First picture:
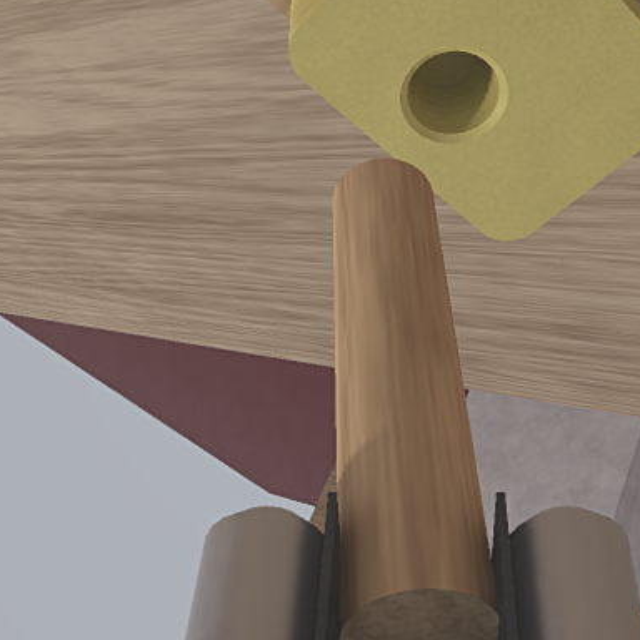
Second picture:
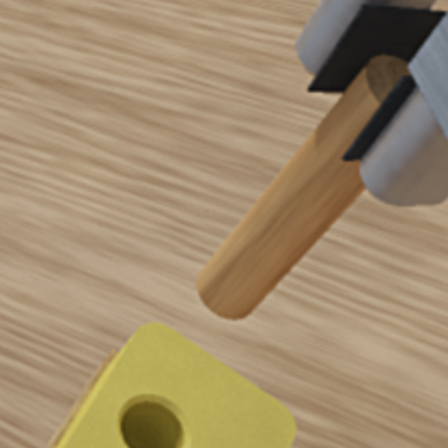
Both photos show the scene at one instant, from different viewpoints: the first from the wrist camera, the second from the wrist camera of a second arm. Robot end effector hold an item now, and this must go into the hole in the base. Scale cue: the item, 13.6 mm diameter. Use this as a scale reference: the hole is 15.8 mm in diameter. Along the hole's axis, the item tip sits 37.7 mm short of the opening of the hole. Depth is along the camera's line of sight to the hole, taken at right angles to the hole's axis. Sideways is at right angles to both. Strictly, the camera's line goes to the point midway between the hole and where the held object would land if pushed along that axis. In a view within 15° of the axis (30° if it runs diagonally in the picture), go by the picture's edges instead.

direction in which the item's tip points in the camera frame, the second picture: [-0.46, 0.42, 0.78]
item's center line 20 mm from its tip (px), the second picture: (271, 239)
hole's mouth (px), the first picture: (454, 97)
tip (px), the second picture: (226, 291)
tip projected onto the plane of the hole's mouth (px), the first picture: (372, 72)
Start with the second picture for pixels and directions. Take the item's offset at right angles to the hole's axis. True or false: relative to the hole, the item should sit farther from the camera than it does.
False
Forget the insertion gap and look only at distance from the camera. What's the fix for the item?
Move it toward the camera.
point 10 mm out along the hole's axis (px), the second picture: (172, 411)
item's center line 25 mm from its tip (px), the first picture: (393, 322)
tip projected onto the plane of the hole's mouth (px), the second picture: (155, 373)
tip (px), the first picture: (383, 201)
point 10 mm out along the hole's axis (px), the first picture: (460, 126)
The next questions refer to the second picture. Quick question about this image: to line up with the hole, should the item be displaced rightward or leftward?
It should be displaced rightward.
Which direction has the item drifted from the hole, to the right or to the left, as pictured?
It has drifted to the left.
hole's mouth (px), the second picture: (155, 429)
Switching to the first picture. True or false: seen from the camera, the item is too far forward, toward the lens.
True
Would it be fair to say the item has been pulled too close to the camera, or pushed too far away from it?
pulled
